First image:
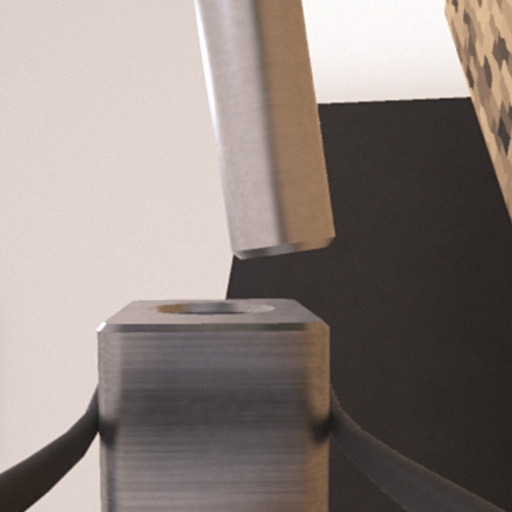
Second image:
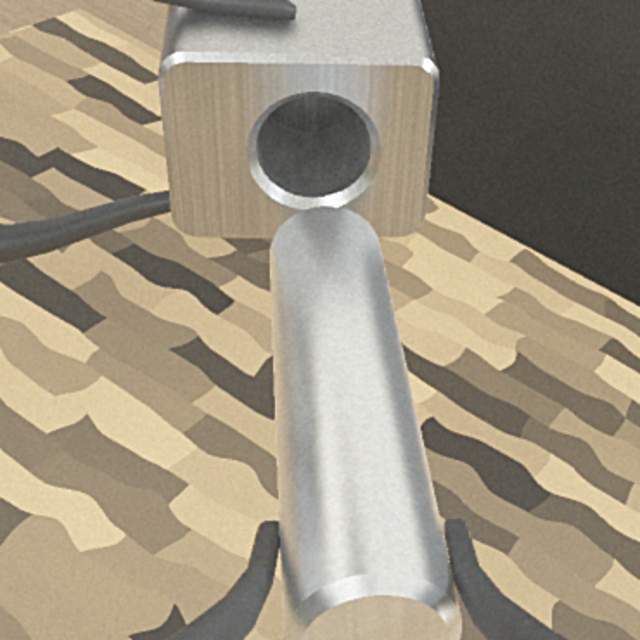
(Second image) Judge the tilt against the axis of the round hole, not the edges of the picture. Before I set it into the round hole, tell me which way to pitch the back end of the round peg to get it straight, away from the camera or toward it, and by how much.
Away from the camera by 8°

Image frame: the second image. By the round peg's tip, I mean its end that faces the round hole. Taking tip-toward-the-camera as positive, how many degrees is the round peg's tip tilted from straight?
-8 degrees

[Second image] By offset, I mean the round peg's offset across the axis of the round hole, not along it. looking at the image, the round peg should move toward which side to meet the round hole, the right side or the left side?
the left side

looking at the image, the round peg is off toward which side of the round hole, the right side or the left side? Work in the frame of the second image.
the right side

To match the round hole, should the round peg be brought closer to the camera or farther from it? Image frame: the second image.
Closer

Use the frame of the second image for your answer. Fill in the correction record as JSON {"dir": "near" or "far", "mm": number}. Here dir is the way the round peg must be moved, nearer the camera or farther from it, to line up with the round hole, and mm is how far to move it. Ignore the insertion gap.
{"dir": "near", "mm": 17.1}

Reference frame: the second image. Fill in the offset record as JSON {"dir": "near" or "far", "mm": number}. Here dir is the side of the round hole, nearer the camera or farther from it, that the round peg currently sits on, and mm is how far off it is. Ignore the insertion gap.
{"dir": "far", "mm": 17.1}
